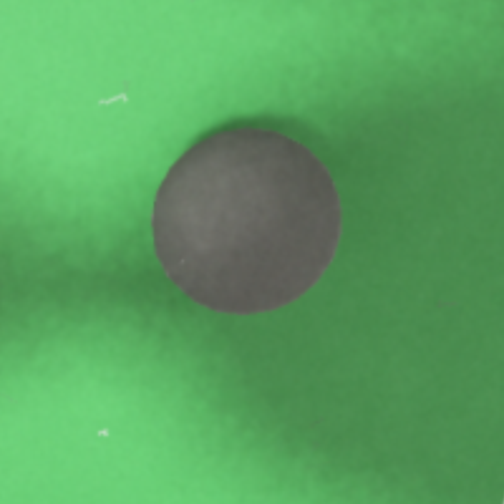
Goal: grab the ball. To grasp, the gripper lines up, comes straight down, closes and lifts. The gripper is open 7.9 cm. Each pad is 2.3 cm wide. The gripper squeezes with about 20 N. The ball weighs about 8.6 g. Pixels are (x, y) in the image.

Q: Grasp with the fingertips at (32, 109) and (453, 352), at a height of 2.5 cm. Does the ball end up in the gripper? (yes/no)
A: no
